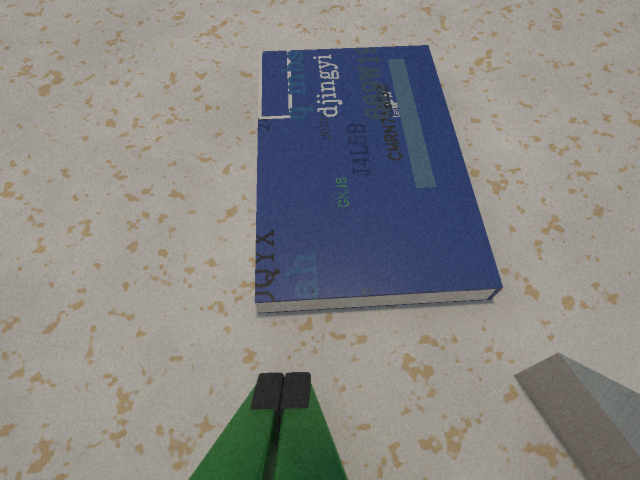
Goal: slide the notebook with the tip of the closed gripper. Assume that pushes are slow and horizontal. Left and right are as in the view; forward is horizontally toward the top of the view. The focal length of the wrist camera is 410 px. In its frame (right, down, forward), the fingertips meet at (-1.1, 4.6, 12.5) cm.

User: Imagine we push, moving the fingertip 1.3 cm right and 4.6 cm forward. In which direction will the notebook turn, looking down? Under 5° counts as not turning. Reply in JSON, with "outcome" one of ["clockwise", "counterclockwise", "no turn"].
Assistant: {"outcome": "no turn"}

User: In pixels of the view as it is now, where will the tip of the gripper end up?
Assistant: (326, 256)

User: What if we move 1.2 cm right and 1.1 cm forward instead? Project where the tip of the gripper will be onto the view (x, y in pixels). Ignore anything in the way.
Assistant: (323, 354)
